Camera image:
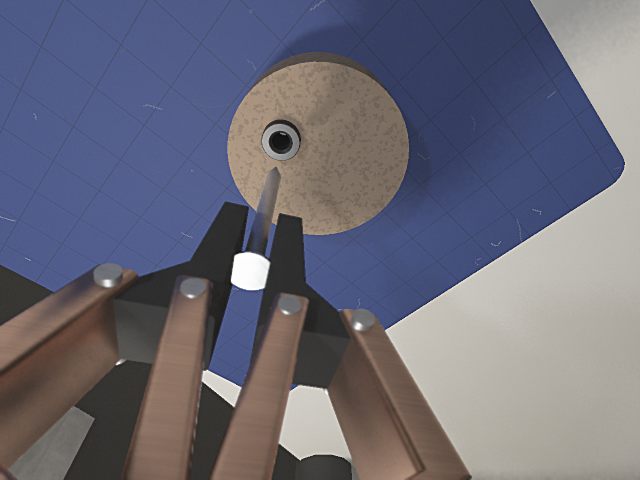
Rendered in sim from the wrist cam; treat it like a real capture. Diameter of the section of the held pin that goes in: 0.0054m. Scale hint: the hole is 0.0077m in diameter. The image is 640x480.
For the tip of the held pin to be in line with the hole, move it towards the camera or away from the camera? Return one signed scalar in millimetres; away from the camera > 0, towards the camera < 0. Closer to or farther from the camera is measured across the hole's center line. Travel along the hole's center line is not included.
-3

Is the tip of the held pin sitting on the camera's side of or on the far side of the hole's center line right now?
Far side
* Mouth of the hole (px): (280, 142)

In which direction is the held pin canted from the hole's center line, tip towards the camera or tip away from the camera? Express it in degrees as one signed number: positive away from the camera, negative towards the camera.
-1

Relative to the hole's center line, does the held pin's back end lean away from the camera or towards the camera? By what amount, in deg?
Away, 1°
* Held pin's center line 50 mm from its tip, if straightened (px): (258, 242)
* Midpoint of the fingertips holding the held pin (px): (259, 235)

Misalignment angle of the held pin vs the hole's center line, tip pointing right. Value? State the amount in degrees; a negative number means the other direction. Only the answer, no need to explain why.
0
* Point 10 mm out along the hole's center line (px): (278, 151)
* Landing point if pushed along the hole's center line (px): (280, 149)
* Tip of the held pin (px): (275, 167)
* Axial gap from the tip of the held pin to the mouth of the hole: 19 mm
